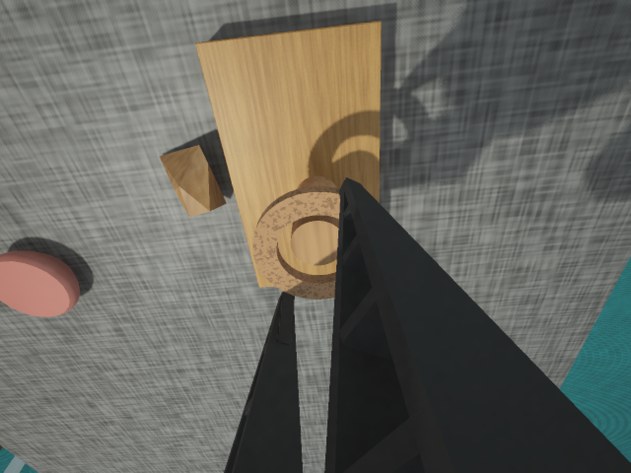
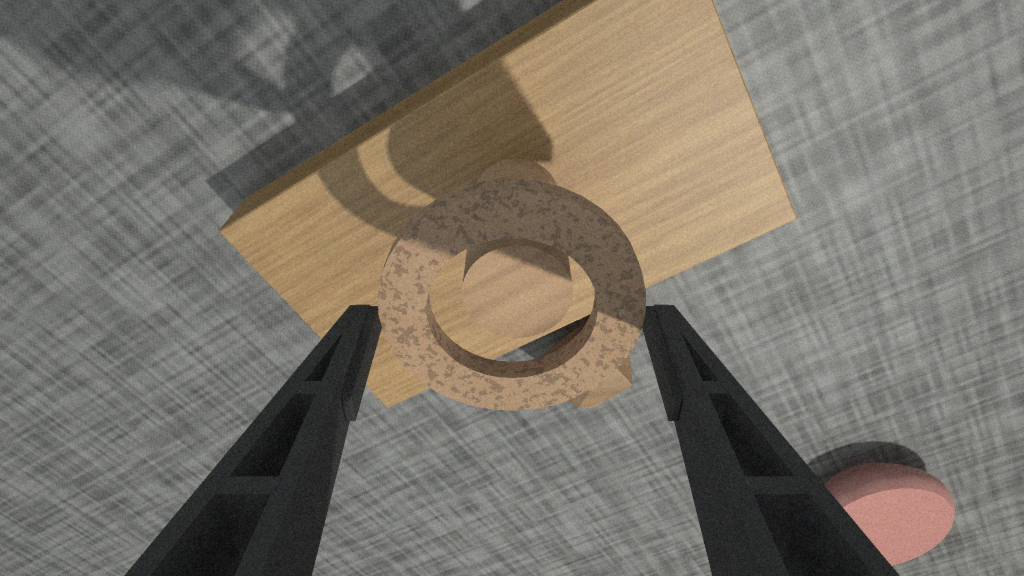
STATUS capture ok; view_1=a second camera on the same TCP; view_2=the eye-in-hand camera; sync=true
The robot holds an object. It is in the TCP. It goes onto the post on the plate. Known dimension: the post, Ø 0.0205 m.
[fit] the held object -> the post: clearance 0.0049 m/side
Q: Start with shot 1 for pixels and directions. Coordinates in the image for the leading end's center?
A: (318, 243)
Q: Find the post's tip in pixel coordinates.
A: (317, 244)
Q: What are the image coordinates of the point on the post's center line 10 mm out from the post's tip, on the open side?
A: (318, 260)
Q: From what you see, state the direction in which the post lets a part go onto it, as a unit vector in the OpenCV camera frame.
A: [0.00, -0.55, 0.83]
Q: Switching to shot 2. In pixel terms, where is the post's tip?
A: (517, 293)
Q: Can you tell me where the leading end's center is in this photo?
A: (511, 297)
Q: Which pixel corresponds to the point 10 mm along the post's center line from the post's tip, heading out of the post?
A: (517, 326)
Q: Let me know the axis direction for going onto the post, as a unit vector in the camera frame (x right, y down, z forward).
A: [0.00, -0.55, 0.84]
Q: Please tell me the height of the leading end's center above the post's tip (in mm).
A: 1.2
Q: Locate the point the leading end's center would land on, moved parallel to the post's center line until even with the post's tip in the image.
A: (511, 294)
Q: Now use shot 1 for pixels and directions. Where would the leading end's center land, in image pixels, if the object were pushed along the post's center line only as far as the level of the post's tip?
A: (318, 242)
